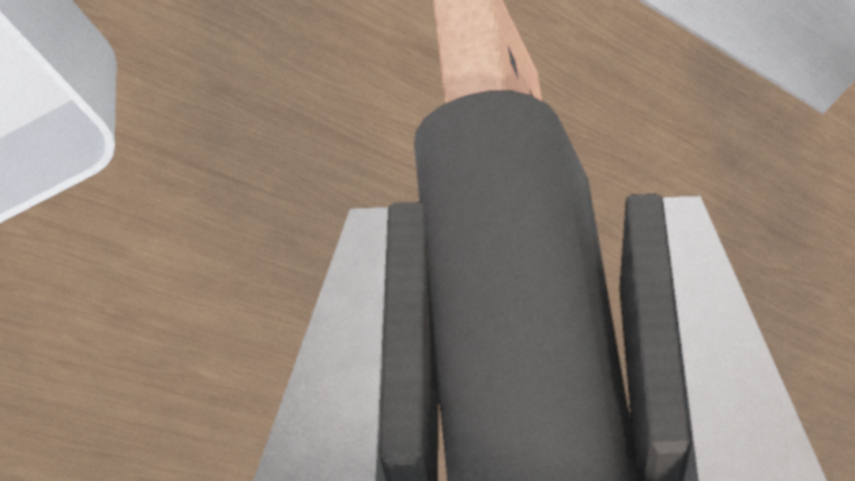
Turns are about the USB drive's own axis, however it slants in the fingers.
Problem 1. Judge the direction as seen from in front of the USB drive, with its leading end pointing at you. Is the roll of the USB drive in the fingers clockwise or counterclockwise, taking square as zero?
clockwise
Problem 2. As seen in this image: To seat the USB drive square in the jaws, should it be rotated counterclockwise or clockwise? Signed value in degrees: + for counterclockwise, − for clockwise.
-16
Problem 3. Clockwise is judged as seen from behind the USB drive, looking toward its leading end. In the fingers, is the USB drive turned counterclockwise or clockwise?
counterclockwise
